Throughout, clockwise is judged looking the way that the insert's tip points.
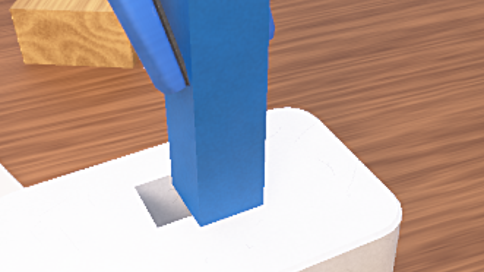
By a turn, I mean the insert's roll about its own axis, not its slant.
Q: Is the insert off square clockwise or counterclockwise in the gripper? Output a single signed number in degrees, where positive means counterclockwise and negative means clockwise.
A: -18

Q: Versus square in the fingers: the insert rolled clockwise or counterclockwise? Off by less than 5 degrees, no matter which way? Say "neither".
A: Clockwise
